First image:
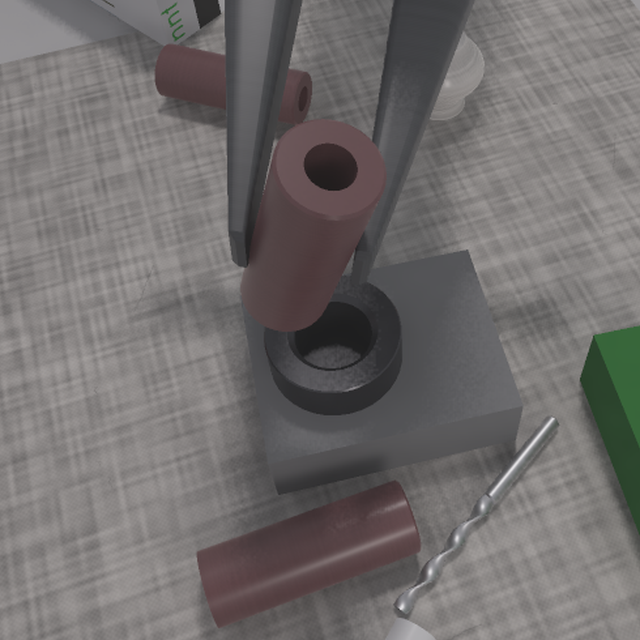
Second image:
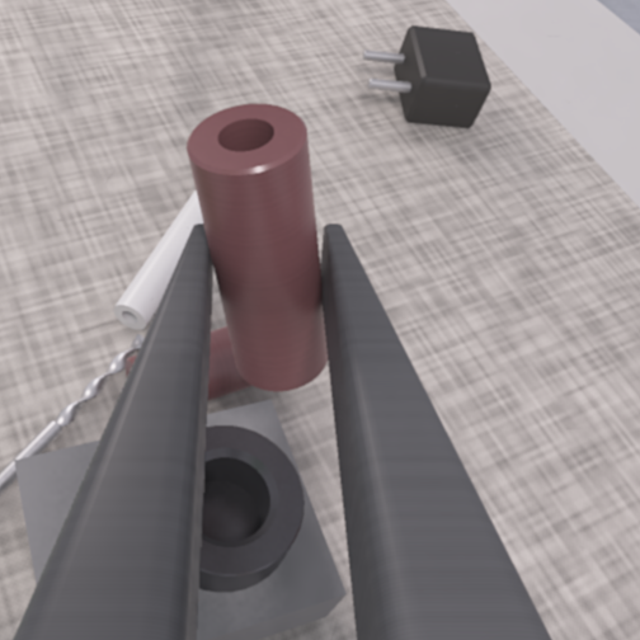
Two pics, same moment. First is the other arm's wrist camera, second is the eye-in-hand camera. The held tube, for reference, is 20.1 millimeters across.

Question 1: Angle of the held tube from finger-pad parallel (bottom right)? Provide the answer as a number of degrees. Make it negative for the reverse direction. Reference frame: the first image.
-8
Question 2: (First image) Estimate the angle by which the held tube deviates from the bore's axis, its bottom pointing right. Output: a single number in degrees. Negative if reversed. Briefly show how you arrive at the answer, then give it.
Bottom at (285, 290)
50 mm back along its center line: (325, 182)
If it were straight, that would be at (252, 135)
The difference has a component of 63.2 px right
At about 5.6 px/mm, that's 63.2 / 5.6 = 11.3 mm
Its tail end leans asin(11.3 / 50) = 13° that way, so its bottom points left
Answer: -13
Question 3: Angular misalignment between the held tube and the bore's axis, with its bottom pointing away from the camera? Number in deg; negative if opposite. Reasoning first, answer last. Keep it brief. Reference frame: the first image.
Bottom at (285, 290)
50 mm back along its center line: (325, 182)
If it were straight, that would be at (252, 135)
The difference has a component of 47.4 px towards the camera
At about 4.12 px/mm, that's 47.4 / 4.12 = 11.5 mm
Its tail end leans asin(11.5 / 50) = 13° that way, so its bottom points away from the camera
Answer: 13
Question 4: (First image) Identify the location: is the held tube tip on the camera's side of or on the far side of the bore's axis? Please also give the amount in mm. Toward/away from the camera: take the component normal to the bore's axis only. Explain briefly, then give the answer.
The first image: bottom at (285, 290), bore at (332, 330)
The second image: bottom at (281, 353), bore at (228, 495)
Let g be the gap along the axis, d the offset away from the first image's camera, and s the offset to the right in the first image
s ≈ -9.8 mm
In the first image it looks 10.7 mm out along the axis: 0.53 g + 0.85 d + 0.03 s = 10.7
In the second image it looks 31.2 mm out along the axis: 0.39 g - 0.76 d - 0.52 s = 31.2
Solving: g = 41.6 mm, d = -13.0 mm
Answer: 13.0 mm to the camera's side
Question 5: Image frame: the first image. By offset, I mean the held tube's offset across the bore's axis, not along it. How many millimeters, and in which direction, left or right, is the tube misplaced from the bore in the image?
9.8 mm, left
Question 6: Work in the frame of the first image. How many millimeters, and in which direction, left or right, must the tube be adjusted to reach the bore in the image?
9.8 mm, right
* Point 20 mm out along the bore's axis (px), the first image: (326, 290)
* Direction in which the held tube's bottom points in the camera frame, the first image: [-0.26, 0.40, 0.88]
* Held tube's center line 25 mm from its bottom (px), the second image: (267, 268)
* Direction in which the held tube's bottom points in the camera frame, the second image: [0.14, 0.71, 0.69]
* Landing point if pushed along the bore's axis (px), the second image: (251, 439)
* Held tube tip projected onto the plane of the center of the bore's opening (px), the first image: (303, 378)
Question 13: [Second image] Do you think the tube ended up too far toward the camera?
No
